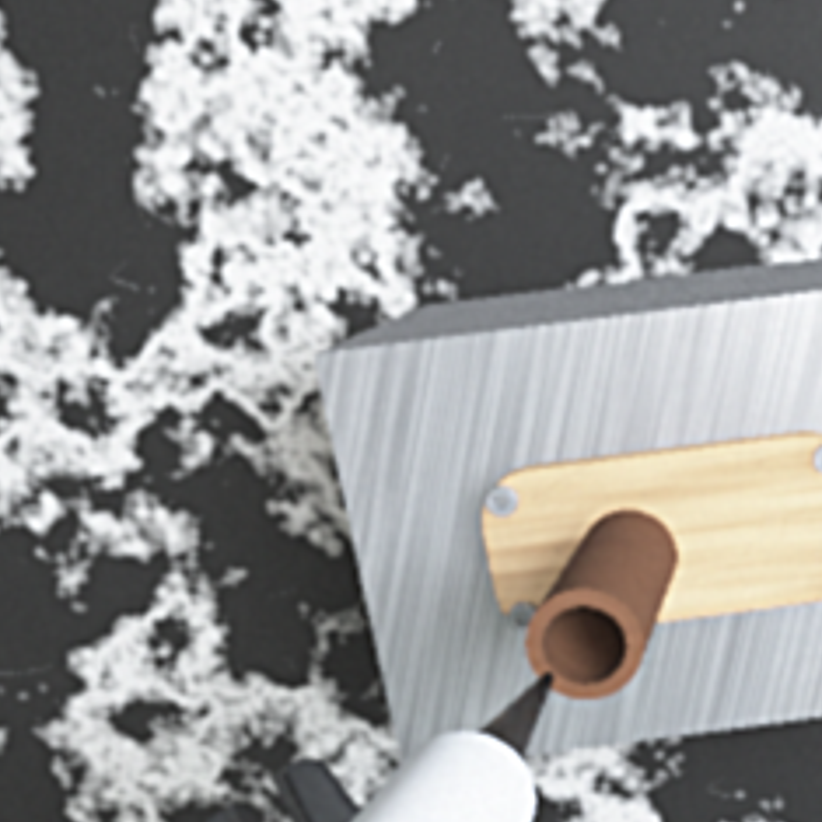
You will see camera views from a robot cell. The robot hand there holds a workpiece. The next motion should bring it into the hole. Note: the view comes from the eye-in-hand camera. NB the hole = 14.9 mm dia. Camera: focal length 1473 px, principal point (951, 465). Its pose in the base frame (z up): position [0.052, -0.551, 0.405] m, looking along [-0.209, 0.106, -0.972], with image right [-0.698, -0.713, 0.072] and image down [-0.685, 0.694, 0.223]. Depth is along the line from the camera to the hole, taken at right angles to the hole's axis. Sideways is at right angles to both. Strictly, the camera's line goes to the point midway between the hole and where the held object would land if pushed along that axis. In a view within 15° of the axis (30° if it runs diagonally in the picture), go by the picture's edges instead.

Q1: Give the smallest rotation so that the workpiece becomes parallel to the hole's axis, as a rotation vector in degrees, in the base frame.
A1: [0, -3, 0]
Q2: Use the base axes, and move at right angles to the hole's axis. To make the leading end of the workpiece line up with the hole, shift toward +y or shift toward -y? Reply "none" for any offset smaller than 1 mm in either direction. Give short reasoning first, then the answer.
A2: Move to the right ≈ 3.0 mm, along [-0.96, -0.29, 0.00]
Move further from the camera ≈ -3.4 mm, along [-0.29, 0.96, 0.00]
y: 3.0 × -0.29 + -3.4 × 0.96 = -4.1 mm
Answer: -y
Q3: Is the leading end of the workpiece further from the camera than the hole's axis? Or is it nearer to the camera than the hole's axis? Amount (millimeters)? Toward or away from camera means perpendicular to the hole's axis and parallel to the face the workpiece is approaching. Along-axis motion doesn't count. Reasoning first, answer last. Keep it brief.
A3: Tip at (548, 677), hole at (584, 645)
Gap along the axis ≈ 11.5 mm
Pushed straight in, it lands at (560, 654)
Its miss has a component of 18.2 px further from the camera
Scale that way ≈ 5.33 px/mm
Offset = 18.2 / 5.33 = 3.4 mm
Answer: further, 3.4 mm
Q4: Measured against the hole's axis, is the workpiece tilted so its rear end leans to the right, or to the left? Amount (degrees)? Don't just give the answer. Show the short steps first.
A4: Tip at (548, 677)
50 mm back along its center line: (462, 799)
If it were straight, that would be at (478, 809)
The difference has a component of 18.1 px to the left
At about 7.41 px/mm, that's 18.1 / 7.41 = 2.4 mm
Its rear end leans asin(2.4 / 50) = 3° that way, so its tip points to the right
Answer: left, 3 degrees
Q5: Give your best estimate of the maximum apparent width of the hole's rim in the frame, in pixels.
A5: 85 px
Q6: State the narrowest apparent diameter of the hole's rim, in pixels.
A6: 78 px
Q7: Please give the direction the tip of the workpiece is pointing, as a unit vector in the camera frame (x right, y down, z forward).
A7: [-0.03, -0.19, 0.98]
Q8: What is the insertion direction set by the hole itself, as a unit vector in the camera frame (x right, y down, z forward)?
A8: [-0.07, -0.22, 0.97]
